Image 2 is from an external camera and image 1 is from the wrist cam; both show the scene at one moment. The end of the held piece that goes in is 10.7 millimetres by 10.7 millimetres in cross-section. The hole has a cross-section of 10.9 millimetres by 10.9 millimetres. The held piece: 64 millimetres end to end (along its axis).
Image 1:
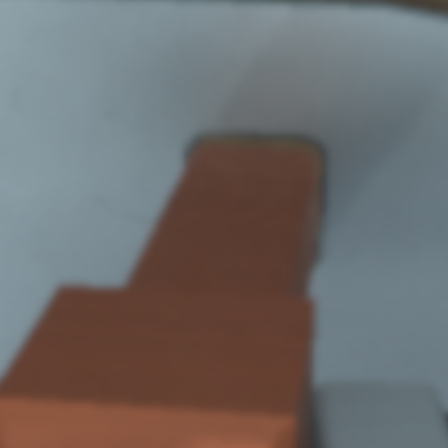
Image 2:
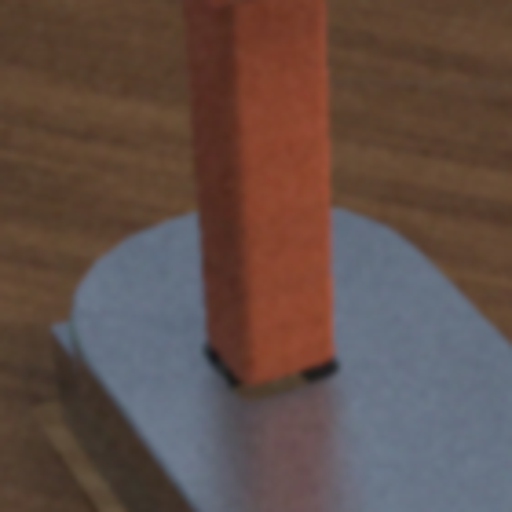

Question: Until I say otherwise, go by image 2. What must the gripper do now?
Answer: It's lined up and straight, so guide it straight in.
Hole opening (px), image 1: [254, 203]
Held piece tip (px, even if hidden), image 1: [253, 206]
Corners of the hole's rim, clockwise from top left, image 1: [190, 136], [322, 142], [317, 268], [188, 261]
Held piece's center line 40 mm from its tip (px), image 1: [195, 379]
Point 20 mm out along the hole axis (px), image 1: [230, 275]
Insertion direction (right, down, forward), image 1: [0.13, -0.28, 0.95]
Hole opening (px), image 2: [270, 357]
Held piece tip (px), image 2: [269, 349]
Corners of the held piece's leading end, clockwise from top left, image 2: [210, 339], [289, 313], [330, 360], [249, 387]
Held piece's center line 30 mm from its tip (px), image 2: [257, 96]
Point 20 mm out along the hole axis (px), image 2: [262, 194]
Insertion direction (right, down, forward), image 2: [0.02, 0.75, 0.67]
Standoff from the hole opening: 0.001 m
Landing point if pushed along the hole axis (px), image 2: [270, 357]
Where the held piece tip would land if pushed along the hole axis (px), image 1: [254, 203]
